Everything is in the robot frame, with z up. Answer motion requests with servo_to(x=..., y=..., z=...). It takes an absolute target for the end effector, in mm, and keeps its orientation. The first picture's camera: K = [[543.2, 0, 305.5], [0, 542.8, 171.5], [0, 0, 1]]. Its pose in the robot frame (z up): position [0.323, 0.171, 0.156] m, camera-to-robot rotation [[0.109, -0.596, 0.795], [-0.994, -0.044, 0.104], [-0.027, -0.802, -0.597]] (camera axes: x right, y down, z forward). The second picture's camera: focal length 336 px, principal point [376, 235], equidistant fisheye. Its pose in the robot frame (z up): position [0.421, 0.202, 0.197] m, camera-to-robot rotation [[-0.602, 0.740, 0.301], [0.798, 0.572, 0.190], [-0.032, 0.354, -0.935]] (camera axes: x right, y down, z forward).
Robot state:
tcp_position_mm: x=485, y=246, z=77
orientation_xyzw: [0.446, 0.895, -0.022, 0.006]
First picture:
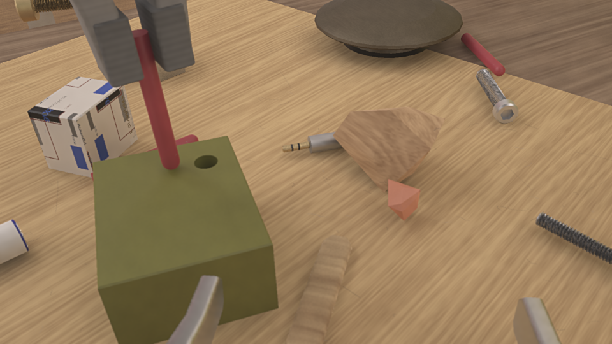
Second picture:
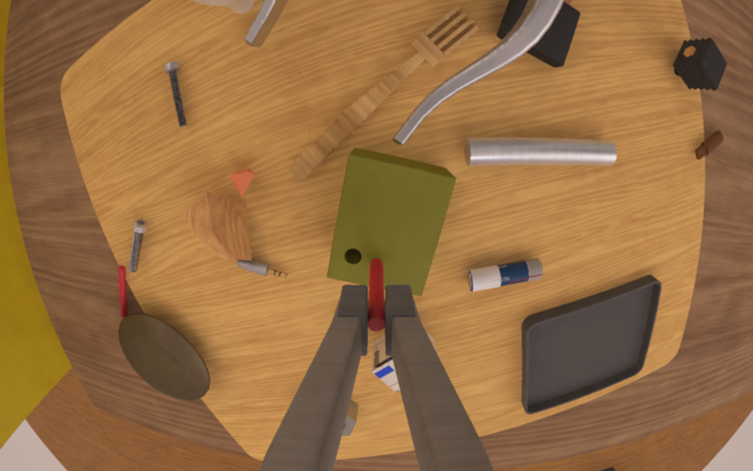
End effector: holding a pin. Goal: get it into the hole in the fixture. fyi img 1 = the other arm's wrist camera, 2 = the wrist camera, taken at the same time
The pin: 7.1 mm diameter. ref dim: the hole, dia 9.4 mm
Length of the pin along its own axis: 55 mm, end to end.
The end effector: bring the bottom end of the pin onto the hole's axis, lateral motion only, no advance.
servo_to(x=490, y=234, z=77)
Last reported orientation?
[0.446, 0.895, -0.022, 0.006]
